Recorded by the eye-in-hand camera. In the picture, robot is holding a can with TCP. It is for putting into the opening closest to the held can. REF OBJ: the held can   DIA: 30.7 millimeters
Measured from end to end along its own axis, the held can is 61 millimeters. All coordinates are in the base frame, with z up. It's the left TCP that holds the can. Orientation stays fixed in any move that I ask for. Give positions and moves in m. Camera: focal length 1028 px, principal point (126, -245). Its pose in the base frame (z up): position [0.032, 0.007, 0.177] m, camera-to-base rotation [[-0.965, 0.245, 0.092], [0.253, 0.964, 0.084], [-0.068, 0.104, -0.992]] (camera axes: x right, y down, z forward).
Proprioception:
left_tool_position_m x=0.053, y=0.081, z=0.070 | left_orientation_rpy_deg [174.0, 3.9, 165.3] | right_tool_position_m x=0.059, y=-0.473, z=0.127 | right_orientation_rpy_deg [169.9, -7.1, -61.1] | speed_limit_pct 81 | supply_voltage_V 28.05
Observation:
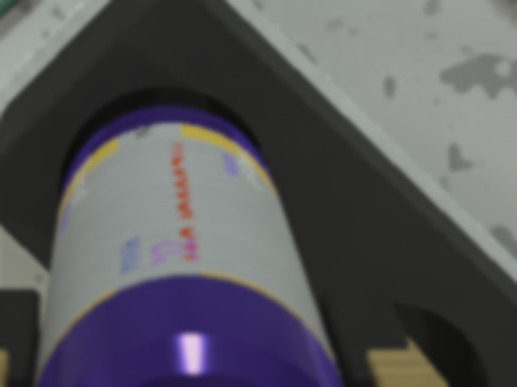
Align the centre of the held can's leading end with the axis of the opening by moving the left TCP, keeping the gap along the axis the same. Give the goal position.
x=0.053, y=0.082, z=0.070
